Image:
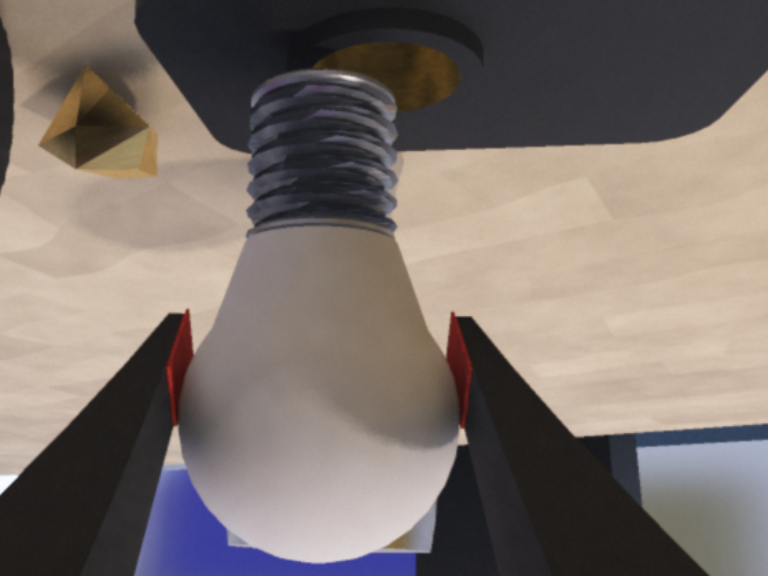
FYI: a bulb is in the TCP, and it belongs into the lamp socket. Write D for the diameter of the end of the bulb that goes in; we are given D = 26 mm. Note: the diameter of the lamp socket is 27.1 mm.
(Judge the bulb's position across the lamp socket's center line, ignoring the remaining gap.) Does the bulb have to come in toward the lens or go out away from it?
out
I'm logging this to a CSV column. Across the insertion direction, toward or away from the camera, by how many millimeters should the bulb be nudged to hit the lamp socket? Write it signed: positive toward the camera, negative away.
-3.0
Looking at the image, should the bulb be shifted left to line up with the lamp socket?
No
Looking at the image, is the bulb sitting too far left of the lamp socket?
Yes
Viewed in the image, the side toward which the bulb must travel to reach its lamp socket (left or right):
Right
